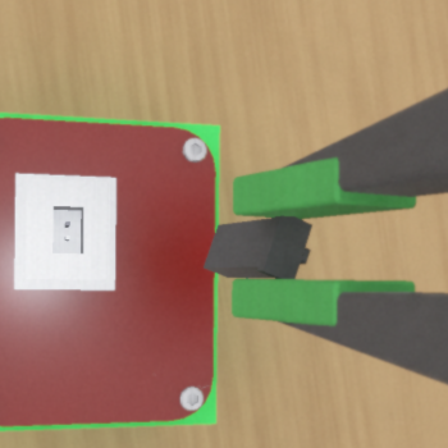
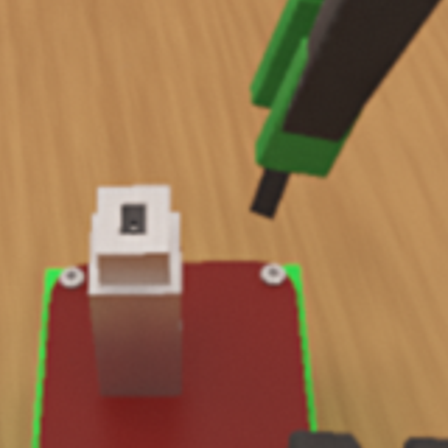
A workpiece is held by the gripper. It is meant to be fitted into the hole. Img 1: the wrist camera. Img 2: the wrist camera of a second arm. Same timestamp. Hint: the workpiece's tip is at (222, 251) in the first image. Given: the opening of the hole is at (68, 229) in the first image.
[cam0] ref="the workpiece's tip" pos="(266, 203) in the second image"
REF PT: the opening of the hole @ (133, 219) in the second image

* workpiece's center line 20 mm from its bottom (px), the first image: (276, 248)
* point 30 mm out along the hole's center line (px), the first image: (77, 219)
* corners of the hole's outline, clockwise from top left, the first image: (53, 205), (84, 206), (83, 253), (52, 253)
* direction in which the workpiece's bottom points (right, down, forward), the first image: [-0.44, -0.01, 0.90]
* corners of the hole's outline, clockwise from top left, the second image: (120, 203), (146, 203), (146, 234), (119, 235)
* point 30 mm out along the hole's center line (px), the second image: (126, 111)
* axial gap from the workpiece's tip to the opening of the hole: 8.1 mm
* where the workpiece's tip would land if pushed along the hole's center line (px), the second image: (264, 230)
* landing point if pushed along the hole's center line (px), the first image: (212, 252)
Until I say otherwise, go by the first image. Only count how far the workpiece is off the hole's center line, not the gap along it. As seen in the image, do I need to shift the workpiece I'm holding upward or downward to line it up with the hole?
upward
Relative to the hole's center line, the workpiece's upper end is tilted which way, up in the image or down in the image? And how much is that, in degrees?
up, 0.2°
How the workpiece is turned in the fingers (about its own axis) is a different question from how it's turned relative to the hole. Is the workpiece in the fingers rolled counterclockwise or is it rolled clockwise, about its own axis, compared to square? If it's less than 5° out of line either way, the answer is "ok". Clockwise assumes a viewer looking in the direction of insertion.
clockwise
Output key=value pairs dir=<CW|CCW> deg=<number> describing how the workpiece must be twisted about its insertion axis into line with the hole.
dir=CCW deg=19.7
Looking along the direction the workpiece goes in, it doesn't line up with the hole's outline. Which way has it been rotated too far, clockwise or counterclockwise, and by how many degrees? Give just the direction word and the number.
clockwise 19.7
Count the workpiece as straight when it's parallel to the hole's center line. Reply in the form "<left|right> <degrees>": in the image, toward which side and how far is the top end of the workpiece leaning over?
right 11.5
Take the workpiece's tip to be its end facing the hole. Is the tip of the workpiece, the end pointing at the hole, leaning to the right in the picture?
No
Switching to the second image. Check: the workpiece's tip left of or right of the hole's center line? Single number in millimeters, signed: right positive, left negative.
26.1
